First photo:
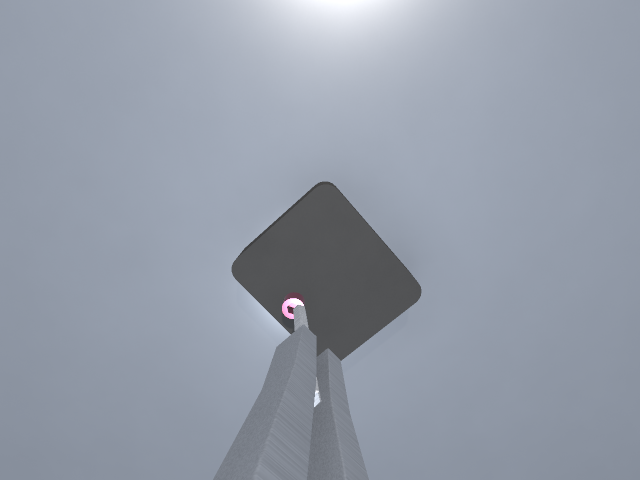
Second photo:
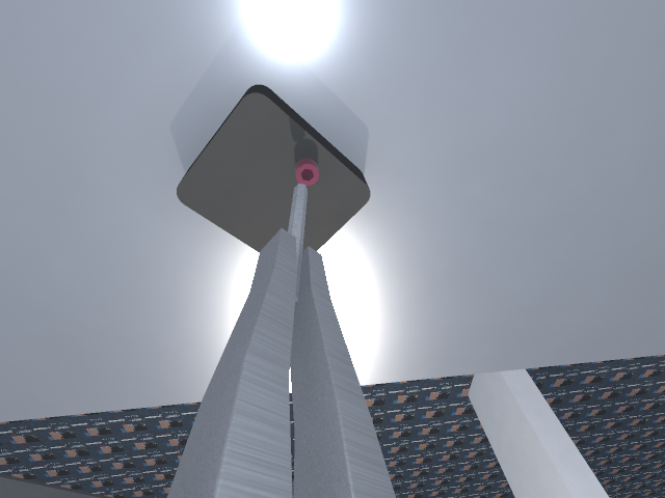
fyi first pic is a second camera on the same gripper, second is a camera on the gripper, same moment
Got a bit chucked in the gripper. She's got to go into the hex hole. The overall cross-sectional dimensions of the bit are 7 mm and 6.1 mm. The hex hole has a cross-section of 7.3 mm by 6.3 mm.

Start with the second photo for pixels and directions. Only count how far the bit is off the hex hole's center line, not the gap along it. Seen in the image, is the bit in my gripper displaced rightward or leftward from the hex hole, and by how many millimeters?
Leftward, 4 mm

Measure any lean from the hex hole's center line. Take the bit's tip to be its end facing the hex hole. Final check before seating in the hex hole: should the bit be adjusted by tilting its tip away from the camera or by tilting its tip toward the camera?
It should be adjusted by tilting its tip 5° away from the camera.

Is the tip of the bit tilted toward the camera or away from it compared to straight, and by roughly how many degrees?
Toward the camera, 5°

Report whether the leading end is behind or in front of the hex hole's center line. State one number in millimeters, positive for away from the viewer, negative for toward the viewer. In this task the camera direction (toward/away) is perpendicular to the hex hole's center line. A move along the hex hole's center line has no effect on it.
+4

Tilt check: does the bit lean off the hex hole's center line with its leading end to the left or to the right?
right

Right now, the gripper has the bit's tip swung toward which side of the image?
Right
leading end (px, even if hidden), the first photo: x=299, y=310
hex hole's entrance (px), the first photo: x=293, y=308
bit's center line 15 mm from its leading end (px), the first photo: x=300, y=321
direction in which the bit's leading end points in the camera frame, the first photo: [-0.10, -0.15, 0.98]
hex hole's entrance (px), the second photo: x=307, y=174
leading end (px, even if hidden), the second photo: x=301, y=188
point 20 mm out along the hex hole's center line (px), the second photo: x=308, y=190
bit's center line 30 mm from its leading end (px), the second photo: x=297, y=222
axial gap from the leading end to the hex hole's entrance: 9 mm
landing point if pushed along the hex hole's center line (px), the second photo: x=300, y=181
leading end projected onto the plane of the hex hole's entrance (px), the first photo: x=300, y=303
